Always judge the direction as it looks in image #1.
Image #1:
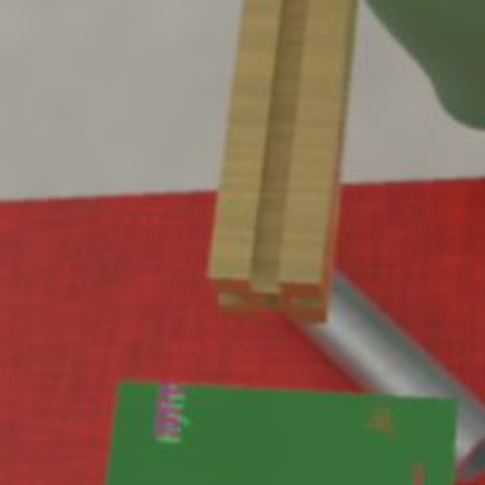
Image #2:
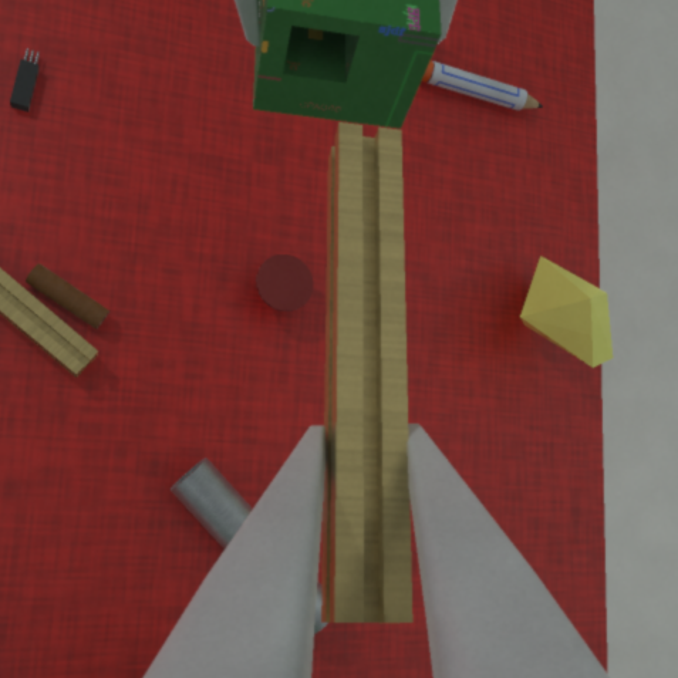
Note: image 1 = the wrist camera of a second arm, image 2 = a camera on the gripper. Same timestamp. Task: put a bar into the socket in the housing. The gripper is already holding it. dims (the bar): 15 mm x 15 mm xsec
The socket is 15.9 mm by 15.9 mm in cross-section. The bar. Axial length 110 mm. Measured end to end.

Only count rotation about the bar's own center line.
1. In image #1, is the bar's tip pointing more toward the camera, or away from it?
toward
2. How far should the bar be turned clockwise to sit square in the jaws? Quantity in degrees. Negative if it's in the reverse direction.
+13
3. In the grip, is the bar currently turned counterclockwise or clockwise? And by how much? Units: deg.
13° counterclockwise
